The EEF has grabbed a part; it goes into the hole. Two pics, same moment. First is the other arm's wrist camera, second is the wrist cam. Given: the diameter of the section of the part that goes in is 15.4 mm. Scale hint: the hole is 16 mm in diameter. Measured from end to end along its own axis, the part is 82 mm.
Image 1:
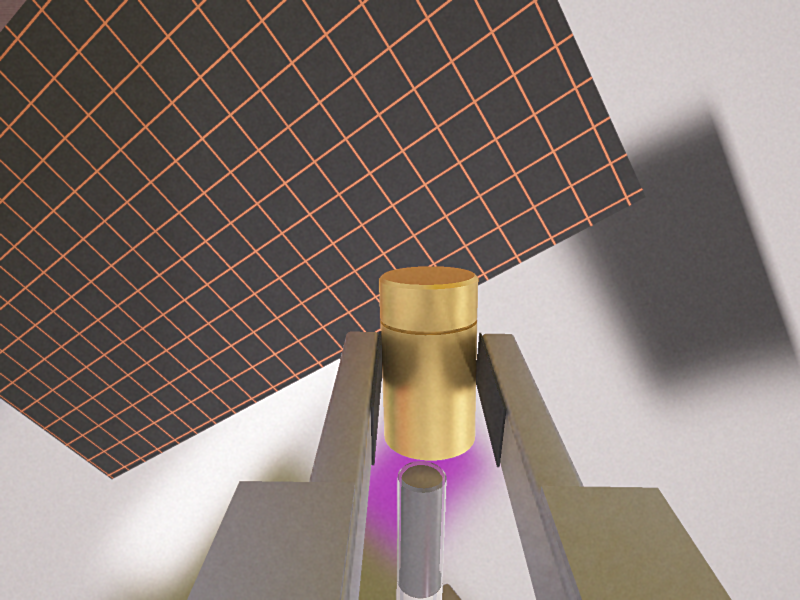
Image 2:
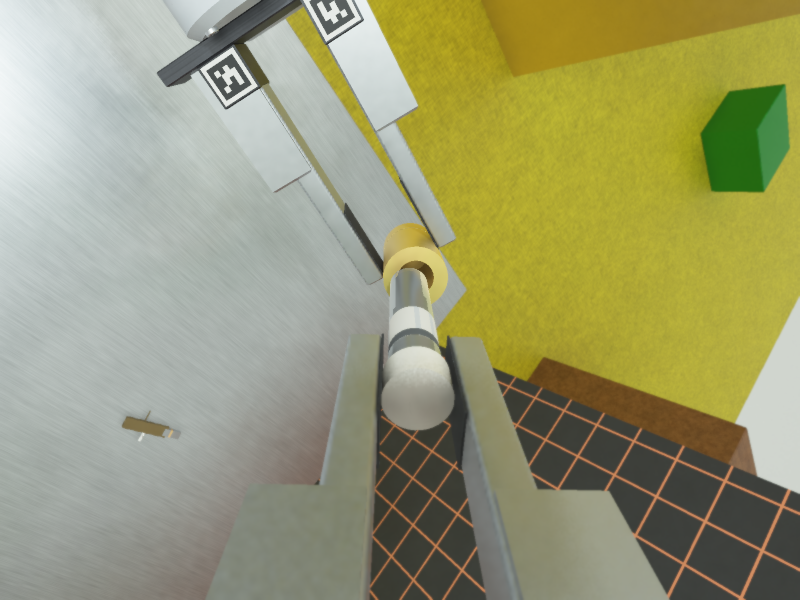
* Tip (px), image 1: [422, 474]
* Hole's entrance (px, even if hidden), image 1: [429, 434]
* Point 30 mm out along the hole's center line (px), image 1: [430, 515]
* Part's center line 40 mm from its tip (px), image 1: [419, 576]
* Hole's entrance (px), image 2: [415, 278]
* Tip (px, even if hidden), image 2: [408, 284]
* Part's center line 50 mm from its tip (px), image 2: [413, 340]
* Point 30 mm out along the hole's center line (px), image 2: [420, 303]
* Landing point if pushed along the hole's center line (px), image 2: [407, 275]
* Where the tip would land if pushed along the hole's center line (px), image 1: [421, 439]
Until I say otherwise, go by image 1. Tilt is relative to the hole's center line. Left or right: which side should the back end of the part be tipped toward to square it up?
Right
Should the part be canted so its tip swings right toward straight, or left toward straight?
Left
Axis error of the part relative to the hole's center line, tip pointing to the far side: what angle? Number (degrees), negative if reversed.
-1
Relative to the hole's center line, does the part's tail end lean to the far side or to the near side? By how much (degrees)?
Far side, 1°
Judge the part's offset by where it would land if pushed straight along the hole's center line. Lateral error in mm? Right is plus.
-2.4 mm
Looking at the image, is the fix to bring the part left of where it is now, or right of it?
The fix is to bring it right.
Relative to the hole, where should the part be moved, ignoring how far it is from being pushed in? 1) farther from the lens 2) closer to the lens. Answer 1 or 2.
1
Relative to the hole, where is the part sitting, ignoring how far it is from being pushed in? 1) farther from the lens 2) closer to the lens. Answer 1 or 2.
2
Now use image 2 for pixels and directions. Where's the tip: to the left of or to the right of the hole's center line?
Left
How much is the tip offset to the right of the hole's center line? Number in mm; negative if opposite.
-3.4
